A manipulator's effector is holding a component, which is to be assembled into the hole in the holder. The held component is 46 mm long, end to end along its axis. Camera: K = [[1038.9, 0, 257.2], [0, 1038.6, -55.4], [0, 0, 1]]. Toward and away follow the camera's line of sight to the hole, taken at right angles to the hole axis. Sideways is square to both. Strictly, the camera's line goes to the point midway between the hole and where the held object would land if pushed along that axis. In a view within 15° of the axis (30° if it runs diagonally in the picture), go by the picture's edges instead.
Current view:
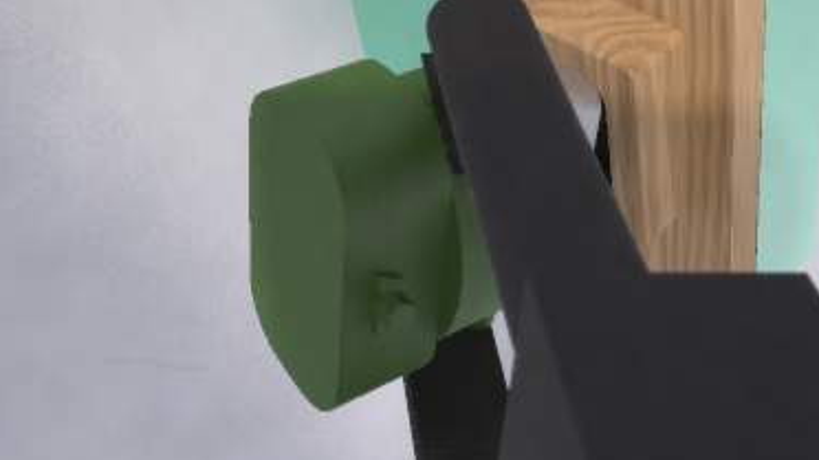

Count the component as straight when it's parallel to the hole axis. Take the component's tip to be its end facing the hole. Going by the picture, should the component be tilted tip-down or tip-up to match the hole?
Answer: tip-up
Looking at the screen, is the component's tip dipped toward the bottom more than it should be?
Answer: Yes
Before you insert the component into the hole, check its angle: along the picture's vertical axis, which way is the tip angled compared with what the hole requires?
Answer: Down
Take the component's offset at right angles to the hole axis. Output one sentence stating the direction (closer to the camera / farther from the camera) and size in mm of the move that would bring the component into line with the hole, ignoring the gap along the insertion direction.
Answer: Move it 3.6 mm farther from the camera.
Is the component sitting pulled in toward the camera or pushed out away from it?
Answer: Pulled in toward the camera, 3.6 mm.
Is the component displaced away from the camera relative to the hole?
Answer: No
